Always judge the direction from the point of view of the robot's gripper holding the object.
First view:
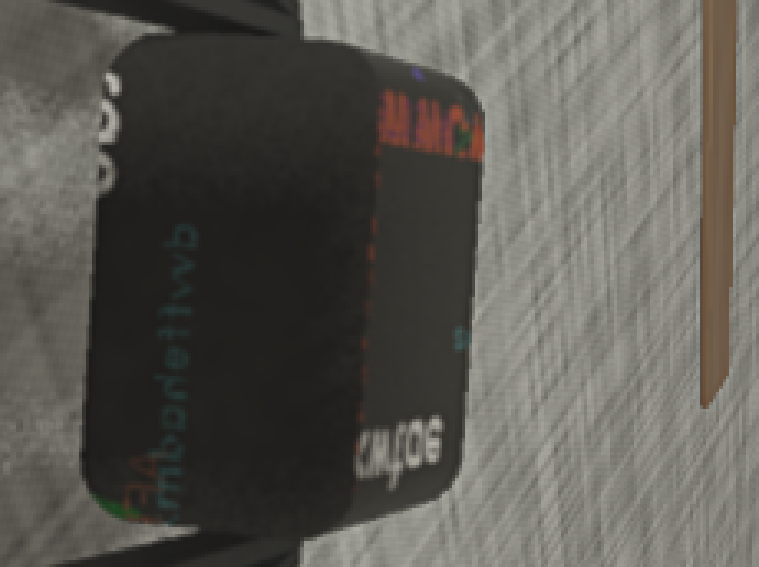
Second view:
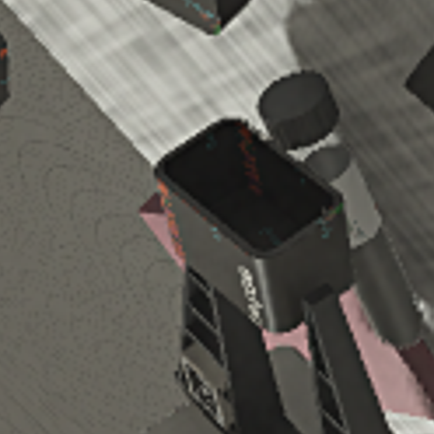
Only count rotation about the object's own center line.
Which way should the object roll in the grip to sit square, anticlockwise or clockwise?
Anticlockwise
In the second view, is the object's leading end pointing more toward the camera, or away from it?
Toward
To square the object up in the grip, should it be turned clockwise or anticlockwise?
Anticlockwise
